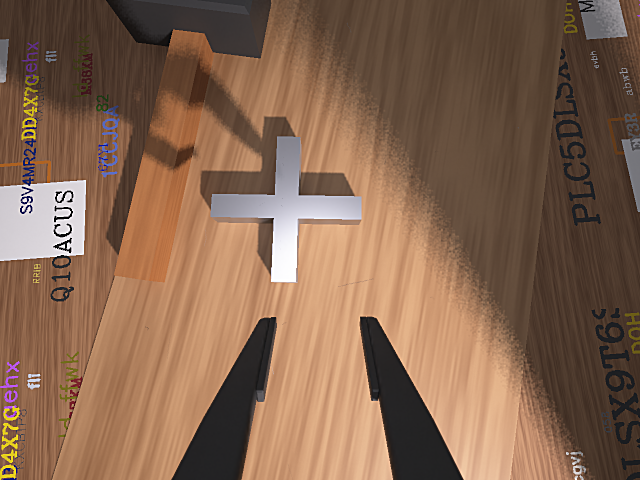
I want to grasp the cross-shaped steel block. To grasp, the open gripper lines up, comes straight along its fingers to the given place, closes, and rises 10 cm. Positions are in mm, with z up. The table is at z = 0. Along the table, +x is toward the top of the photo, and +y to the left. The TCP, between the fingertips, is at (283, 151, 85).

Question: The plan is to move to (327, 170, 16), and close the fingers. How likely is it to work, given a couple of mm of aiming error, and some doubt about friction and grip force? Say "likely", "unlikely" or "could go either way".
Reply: could go either way
